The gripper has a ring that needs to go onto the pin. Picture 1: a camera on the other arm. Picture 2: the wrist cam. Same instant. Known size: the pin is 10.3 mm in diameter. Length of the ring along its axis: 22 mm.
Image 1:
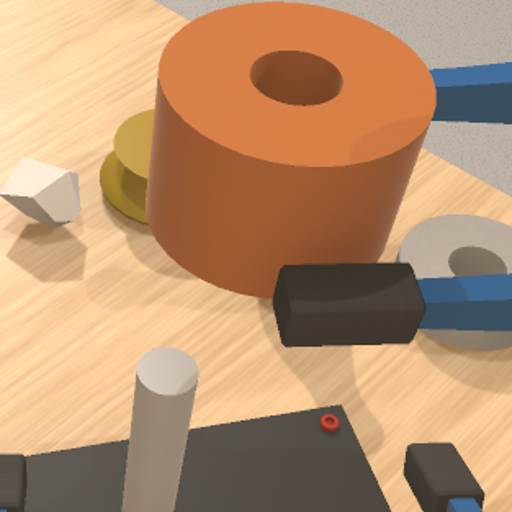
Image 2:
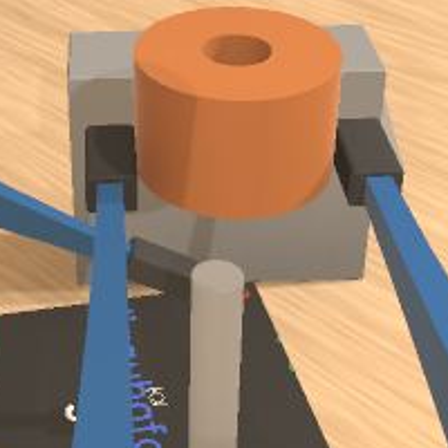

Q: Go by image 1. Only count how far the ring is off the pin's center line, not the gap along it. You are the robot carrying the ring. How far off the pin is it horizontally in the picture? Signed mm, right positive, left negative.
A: +10.2 mm

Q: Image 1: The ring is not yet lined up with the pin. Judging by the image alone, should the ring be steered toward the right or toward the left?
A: Toward the left

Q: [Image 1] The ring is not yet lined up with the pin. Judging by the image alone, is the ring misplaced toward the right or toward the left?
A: Toward the right

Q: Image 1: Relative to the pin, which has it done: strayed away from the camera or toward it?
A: away

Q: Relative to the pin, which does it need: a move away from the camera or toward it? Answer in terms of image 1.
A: toward

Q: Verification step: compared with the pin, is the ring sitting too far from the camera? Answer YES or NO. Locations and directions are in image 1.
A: YES
